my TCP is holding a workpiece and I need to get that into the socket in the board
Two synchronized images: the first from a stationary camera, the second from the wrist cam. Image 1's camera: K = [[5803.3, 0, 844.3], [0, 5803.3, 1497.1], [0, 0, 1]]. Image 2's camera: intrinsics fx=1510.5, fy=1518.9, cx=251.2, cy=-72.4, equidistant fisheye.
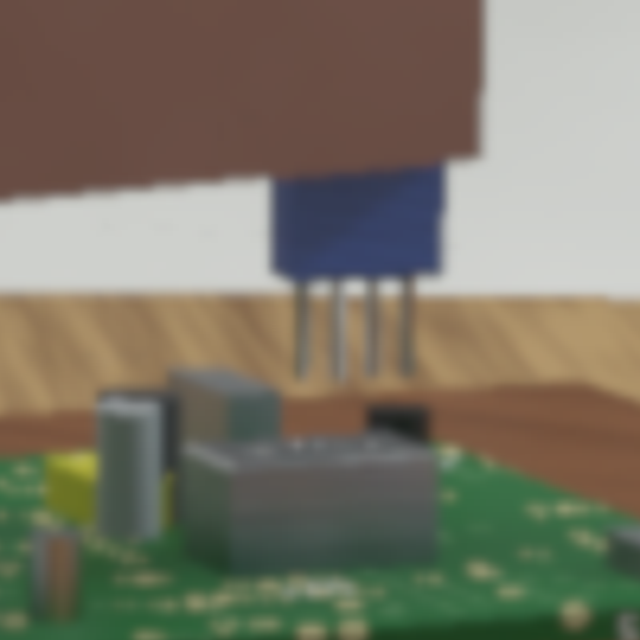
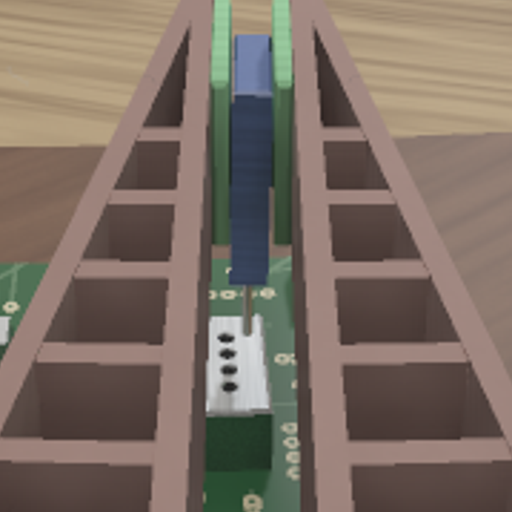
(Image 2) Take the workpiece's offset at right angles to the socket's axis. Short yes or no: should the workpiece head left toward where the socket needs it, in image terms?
Yes
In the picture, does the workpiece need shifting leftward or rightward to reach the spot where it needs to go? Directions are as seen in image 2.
It needs shifting leftward.
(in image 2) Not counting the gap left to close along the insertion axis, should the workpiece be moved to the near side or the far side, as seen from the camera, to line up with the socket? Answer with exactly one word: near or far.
near
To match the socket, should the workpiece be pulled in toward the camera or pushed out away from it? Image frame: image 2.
Pulled in
